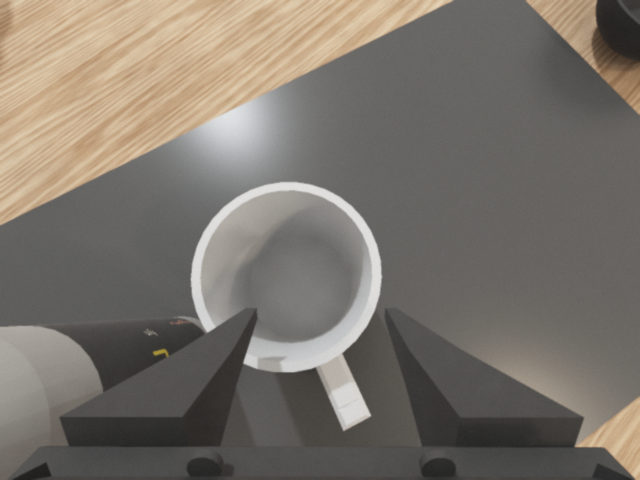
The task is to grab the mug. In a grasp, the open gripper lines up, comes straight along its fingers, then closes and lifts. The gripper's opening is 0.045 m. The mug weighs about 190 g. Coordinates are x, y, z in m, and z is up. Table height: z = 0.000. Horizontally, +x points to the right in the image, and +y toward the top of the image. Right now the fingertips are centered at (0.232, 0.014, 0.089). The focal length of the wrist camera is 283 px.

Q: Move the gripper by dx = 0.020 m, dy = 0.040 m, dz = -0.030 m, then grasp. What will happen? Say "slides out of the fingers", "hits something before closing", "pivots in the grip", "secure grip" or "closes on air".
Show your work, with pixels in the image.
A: Open fingertips: (315, 227) and (407, 227)
Their height above the table: 0.059 m
Way in: clear.
The fingers overlap it by 0.027 m from their tips.
Width at the pads: 0.011 m
Once gripped, the pads press on it about 10° from head-on.
Weight: about 190 g
Center of mass: (301, 291)
The pads can hold that.
Answer: secure grip
